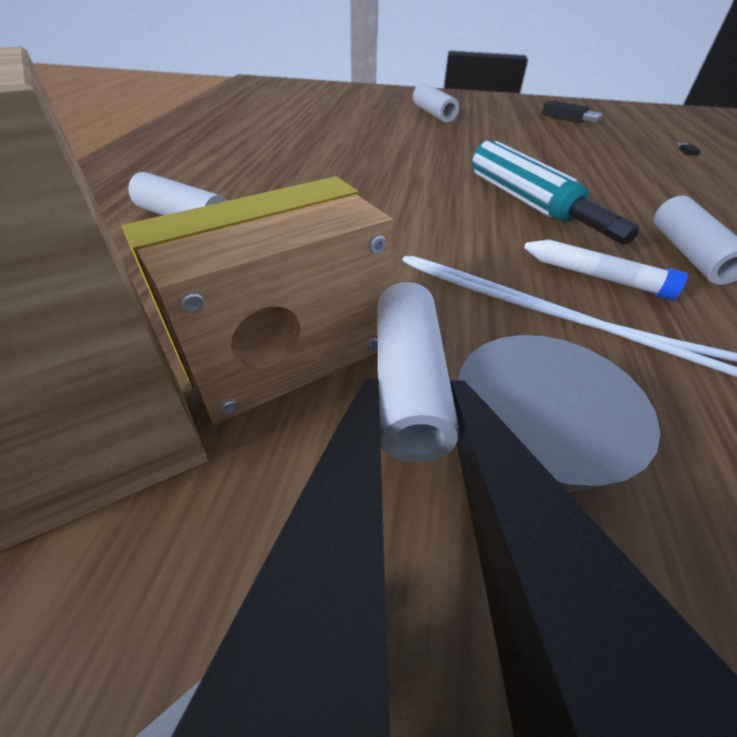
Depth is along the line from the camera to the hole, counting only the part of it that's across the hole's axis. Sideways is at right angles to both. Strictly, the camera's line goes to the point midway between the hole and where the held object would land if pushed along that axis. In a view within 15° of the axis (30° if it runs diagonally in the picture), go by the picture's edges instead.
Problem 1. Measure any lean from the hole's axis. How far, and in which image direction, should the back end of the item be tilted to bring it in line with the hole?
27° to the right
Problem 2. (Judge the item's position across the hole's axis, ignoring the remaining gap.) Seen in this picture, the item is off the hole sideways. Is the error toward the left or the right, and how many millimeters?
Toward the right, 35 mm
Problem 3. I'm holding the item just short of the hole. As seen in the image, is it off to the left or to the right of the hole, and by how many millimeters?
To the right, 35 mm
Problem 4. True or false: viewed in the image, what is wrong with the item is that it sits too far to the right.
True
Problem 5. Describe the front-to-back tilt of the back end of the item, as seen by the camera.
Leaning toward the camera
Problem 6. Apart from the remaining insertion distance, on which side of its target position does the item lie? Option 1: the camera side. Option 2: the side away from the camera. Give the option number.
2
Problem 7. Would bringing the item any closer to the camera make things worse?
No
